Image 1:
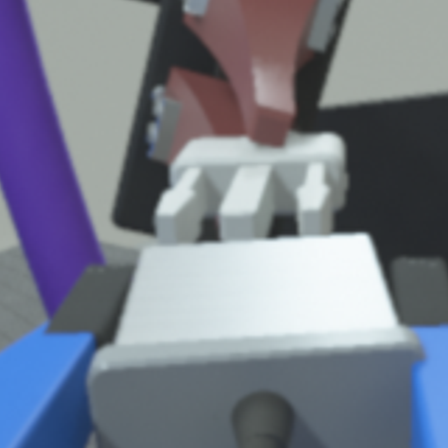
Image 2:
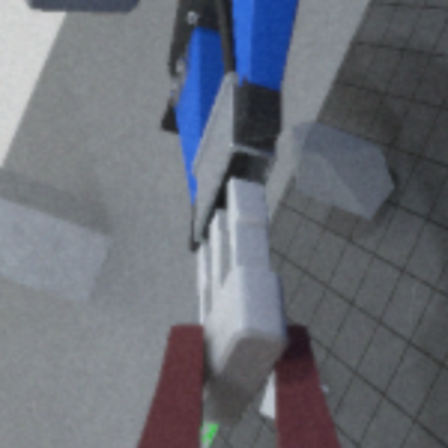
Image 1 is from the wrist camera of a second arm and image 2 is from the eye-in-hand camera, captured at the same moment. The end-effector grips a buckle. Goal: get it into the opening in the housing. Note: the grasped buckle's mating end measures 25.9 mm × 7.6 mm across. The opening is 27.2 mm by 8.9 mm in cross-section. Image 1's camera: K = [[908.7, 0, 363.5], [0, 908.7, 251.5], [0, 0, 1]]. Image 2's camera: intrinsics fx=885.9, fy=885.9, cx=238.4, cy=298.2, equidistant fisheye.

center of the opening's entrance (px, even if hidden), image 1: (259, 280)
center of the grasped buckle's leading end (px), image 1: (239, 237)
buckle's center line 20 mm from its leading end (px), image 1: (253, 199)
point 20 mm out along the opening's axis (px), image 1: (258, 227)
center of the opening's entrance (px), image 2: (234, 200)
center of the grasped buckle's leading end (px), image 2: (230, 219)
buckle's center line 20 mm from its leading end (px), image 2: (233, 284)
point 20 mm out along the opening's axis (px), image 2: (234, 253)
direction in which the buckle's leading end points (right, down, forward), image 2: [-0.03, -0.74, 0.67]
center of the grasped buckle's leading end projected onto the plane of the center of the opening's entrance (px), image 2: (230, 189)
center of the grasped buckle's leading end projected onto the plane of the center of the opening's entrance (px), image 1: (238, 269)

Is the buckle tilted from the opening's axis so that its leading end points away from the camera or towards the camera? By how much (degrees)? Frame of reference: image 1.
3.2° towards

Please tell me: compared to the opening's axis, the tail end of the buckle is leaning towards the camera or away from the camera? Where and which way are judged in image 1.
away

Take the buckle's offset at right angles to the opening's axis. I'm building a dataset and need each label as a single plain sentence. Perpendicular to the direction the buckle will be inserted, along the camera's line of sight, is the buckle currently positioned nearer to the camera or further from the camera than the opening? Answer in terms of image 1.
It is positioned nearer to the camera.

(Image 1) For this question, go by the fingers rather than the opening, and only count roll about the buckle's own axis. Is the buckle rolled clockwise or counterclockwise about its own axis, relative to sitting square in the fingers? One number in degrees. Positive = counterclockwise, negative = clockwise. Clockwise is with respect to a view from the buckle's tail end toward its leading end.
-19.4

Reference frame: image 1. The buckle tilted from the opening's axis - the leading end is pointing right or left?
left

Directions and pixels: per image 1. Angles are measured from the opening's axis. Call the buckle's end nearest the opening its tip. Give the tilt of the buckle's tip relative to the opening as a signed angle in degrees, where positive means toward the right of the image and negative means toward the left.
-5.8°
